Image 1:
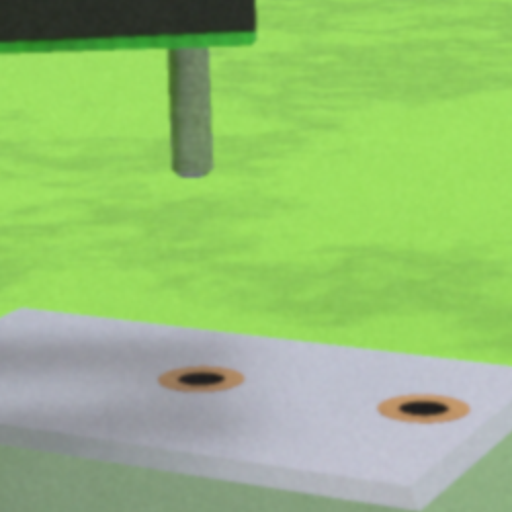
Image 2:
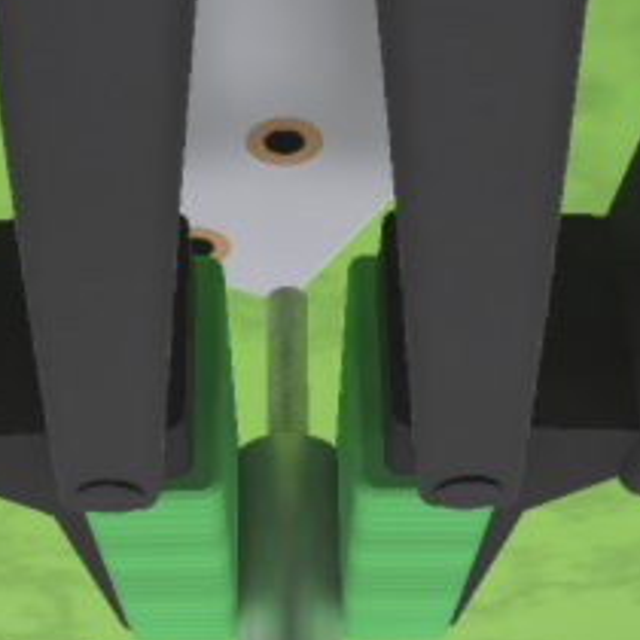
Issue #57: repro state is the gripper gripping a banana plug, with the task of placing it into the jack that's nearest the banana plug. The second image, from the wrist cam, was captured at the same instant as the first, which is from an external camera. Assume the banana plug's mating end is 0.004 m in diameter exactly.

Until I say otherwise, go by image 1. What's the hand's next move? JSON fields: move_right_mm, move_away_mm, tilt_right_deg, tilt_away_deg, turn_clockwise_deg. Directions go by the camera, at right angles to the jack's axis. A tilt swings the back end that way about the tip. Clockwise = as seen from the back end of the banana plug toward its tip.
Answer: {"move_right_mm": 0.1, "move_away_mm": 0.0, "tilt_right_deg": 0, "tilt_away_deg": 0, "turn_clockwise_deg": 0}

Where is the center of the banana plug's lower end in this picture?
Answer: x=192, y=175

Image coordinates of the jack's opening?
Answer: x=201, y=379

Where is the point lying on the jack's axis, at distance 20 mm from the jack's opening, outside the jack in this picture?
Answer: x=193, y=172

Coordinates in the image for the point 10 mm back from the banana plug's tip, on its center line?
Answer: x=188, y=70

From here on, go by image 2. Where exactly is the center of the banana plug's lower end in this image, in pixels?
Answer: x=286, y=293

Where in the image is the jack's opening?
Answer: x=284, y=141

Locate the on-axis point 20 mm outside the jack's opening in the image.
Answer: x=286, y=295

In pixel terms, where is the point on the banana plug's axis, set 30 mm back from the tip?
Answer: x=288, y=576

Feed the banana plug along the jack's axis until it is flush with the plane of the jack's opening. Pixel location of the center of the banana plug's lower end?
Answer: x=284, y=141

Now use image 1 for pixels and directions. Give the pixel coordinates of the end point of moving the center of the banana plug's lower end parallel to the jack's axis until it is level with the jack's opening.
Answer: x=200, y=379

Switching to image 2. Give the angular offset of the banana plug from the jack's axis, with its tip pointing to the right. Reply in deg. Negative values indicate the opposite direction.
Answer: 0
